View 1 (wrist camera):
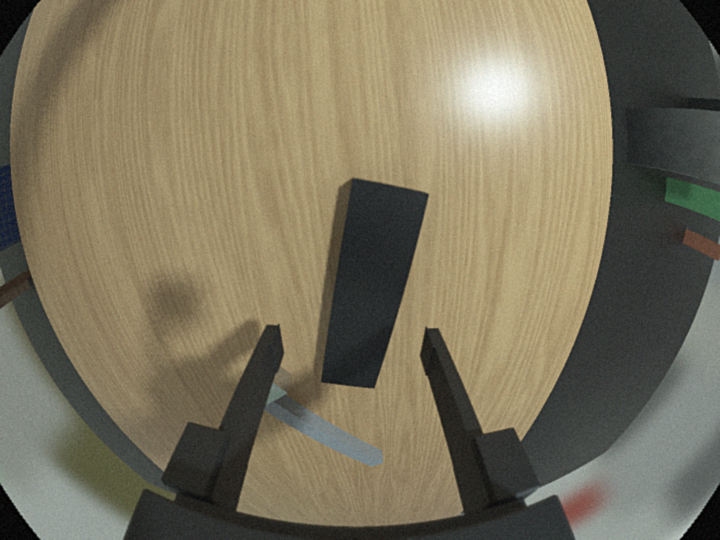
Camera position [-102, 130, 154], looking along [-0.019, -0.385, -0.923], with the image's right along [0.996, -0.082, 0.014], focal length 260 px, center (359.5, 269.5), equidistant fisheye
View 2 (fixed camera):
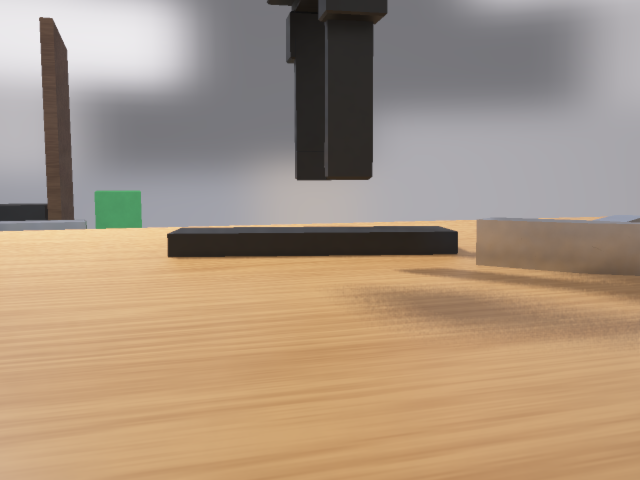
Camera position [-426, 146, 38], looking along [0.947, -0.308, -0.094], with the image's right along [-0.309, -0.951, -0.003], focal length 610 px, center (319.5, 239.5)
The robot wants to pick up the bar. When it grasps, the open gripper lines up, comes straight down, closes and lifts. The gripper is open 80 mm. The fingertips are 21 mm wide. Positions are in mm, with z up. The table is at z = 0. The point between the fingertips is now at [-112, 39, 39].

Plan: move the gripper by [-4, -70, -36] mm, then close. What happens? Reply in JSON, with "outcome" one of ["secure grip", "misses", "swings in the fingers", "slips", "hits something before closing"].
{"outcome": "secure grip"}

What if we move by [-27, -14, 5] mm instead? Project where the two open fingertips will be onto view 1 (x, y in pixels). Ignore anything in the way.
[246, 362] and [377, 369]

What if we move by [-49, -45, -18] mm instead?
[242, 371] and [346, 379]

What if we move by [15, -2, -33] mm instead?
[315, 310] and [432, 311]

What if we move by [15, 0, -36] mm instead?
[315, 305] and [431, 307]

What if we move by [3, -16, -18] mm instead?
[299, 342] and [420, 343]
